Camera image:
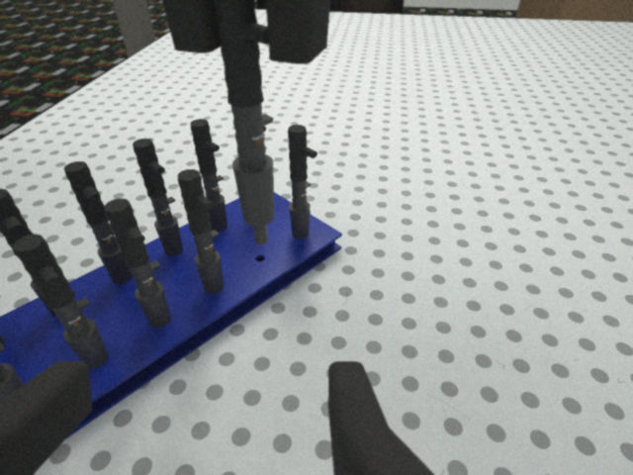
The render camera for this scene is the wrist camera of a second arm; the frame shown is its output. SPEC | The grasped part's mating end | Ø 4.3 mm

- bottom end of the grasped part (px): (261,240)
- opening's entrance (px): (260,258)
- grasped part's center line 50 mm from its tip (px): (244,89)
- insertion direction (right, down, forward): [0.00, 0.77, 0.64]
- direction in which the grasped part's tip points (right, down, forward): [0.00, 0.77, 0.64]
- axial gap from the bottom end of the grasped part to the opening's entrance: 62 mm
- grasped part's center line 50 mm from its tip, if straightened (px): (244,89)
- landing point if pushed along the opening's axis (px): (274,352)
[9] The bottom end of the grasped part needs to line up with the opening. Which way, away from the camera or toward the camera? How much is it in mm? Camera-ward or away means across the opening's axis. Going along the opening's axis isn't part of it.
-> away, 60 mm
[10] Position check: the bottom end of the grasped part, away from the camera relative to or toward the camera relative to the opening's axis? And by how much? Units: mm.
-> toward, 60 mm
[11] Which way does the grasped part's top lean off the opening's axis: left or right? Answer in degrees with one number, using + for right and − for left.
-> 0
